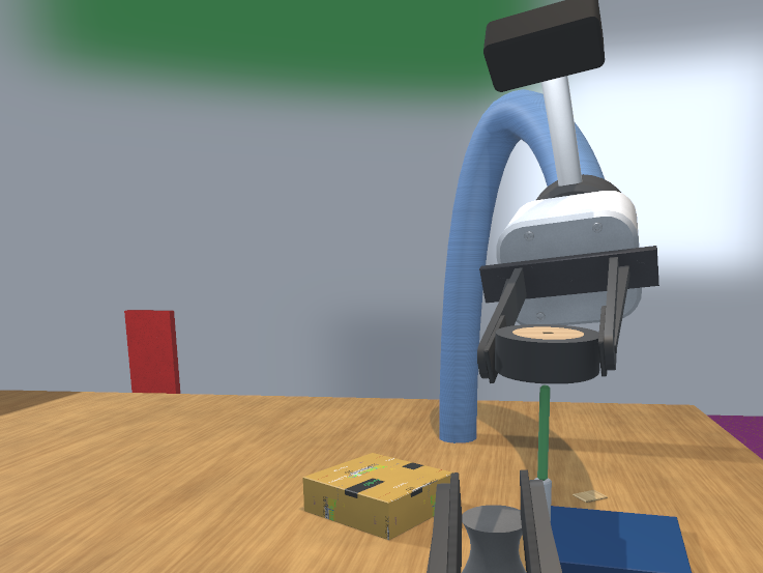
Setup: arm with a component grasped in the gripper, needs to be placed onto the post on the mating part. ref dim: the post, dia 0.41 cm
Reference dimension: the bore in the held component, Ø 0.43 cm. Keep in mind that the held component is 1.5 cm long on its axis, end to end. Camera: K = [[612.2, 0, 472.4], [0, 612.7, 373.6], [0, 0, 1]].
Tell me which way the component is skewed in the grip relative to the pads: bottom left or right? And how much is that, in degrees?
left, 7.9°
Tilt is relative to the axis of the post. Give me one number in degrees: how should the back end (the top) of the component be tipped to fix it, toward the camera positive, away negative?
-3.7°
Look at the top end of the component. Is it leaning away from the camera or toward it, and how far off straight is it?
Toward the camera, 3.7 degrees
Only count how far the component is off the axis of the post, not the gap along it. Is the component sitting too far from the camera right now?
No
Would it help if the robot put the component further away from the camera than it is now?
Yes
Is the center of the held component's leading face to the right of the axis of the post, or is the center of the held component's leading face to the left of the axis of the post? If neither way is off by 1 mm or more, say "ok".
ok
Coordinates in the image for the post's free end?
(545, 385)
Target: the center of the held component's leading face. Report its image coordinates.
(546, 371)
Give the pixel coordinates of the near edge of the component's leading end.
(546, 384)
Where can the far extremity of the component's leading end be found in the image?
(546, 360)
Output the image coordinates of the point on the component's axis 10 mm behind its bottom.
(547, 345)
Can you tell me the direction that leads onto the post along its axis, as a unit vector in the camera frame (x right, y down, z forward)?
[-0.01, 0.98, 0.18]
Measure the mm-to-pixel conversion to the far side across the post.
0.5
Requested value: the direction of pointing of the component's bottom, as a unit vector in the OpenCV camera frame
[-0.01, 0.97, 0.24]
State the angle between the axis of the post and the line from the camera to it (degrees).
78.9°
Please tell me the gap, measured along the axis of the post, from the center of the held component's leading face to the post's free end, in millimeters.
6 mm
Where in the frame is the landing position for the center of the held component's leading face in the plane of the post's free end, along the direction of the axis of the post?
(546, 388)
